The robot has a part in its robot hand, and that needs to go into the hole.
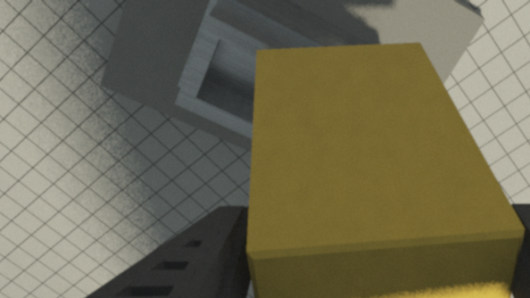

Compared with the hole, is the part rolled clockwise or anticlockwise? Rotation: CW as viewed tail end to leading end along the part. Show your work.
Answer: Across its leading end, its midline runs from (263, 81) to (414, 73)
Matched to the hole, that would run from (269, 44) to (404, 107)
So it's rolled about 29° anticlockwise
Final answer: anticlockwise
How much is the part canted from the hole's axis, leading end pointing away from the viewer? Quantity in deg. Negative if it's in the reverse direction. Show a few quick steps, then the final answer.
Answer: Leading end at (340, 77)
50 mm back along its center line: (363, 178)
If it were straight, that would be at (341, 170)
The difference has a component of 5.9 px away from the viewer
At about 4.51 px/mm, that's 5.9 / 4.51 = 1.3 mm
Its tail end leans asin(1.3 / 50) = 1° that way, so its leading end points toward the viewer
Final answer: -1
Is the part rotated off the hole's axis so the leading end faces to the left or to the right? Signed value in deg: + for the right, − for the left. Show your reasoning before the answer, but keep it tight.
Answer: Leading end at (340, 77)
50 mm back along its center line: (363, 178)
If it were straight, that would be at (341, 170)
The difference has a component of 23.2 px to the right
At about 5.11 px/mm, that's 23.2 / 5.11 = 4.5 mm
Its tail end leans asin(4.5 / 50) = 5° that way, so its leading end points to the left
Final answer: -5
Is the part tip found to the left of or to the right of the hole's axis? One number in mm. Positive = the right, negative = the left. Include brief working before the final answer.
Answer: Leading end at (340, 77), hole at (279, 103)
Gap along the axis ≈ 7.6 mm
Pushed straight in, it lands at (340, 67)
Its miss has a component of 57.1 px to the right
Scale that way ≈ 3.64 px/mm
Offset = 57.1 / 3.64 = 15.7 mm
Final answer: 15.7
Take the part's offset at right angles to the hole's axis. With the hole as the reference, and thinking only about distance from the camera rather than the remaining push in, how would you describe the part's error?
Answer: Closer to the camera than the target
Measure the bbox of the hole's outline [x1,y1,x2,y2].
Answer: [195, 38, 360, 160]
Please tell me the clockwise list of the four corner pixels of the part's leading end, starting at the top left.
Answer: (260, 51), (416, 44), (413, 101), (267, 109)
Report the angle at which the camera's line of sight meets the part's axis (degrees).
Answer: 23°
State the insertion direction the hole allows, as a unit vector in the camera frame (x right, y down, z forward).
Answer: [-0.04, -0.58, 0.81]
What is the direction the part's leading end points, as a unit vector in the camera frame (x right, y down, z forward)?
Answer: [-0.13, -0.61, 0.78]
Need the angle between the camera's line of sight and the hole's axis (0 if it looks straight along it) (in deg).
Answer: 23°
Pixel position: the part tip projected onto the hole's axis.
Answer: (276, 114)
